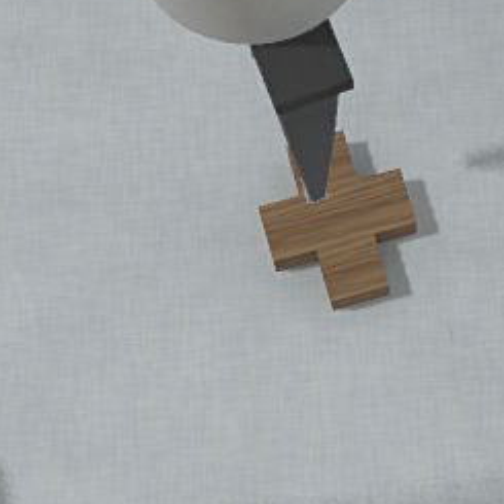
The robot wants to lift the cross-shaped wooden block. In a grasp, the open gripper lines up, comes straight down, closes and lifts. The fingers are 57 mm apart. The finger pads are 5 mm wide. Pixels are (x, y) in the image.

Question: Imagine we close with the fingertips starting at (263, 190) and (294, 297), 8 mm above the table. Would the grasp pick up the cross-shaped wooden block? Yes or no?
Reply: Yes
